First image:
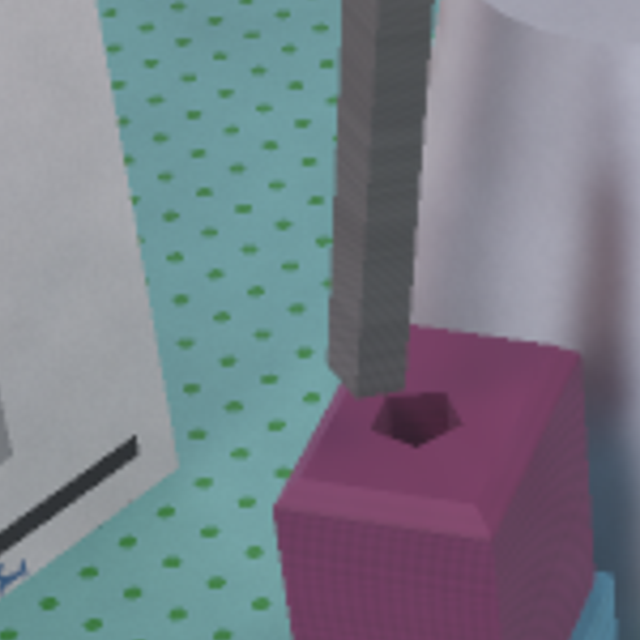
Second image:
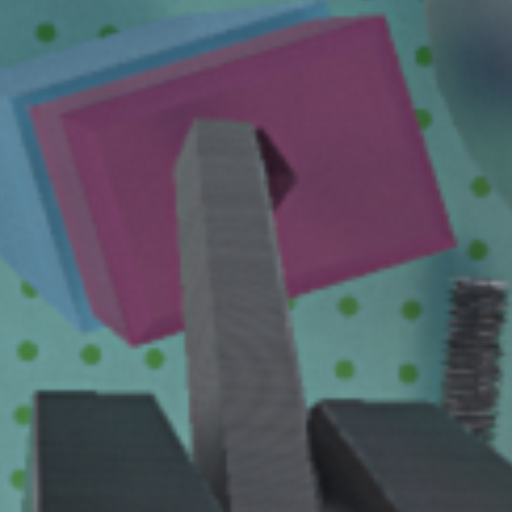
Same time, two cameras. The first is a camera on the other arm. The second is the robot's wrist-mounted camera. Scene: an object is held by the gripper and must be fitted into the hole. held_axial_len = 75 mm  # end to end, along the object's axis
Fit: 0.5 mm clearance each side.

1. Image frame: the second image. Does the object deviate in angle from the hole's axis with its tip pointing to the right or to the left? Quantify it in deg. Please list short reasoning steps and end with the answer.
Tip at (220, 155)
50 mm back along its center line: (252, 413)
If it were straight, that would be at (374, 189)
The difference has a component of 115.9 px to the left
At about 17.46 px/mm, that's 115.9 / 17.46 = 6.6 mm
Its rear end leans asin(6.6 / 50) = 8° that way, so its tip points to the right
Answer: 8° right
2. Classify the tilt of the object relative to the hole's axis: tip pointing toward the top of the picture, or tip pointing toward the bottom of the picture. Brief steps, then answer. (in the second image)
Tip at (220, 155)
50 mm back along its center line: (252, 413)
If it were straight, that would be at (374, 189)
The difference has a component of 227.7 px toward the bottom of the picture
At about 17.6 px/mm, that's 227.7 / 17.6 = 12.9 mm
Its rear end leans asin(12.9 / 50) = 15° that way, so its tip points toward the top of the picture
Answer: up
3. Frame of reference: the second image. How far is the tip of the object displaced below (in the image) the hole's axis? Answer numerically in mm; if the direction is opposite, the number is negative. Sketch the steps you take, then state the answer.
Tip at (220, 155), hole at (245, 178)
Gap along the axis ≈ 6.0 mm
Pushed straight in, it lands at (207, 152)
Its miss has a component of 25.6 px toward the top of the picture
Scale that way ≈ 12.63 px/mm
Offset = 25.6 / 12.63 = 2.0 mm
Answer: -2.0
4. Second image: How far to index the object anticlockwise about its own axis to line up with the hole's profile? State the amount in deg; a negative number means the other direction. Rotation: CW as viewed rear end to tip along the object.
19
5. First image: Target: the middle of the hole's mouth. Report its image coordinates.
(416, 417)
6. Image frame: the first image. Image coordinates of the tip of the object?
(370, 370)
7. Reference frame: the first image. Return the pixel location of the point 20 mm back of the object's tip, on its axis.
(379, 207)
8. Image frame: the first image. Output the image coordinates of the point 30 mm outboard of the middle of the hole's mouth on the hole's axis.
(382, 108)
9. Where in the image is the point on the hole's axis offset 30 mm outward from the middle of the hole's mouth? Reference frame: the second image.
(327, 199)
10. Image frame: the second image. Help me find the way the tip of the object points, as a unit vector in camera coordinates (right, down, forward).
[0.12, -0.22, 0.97]
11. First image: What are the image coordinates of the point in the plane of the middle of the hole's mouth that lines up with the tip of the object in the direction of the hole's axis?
(377, 428)
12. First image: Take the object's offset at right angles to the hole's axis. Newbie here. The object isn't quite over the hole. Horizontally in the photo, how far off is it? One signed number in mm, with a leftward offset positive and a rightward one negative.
+3.5 mm
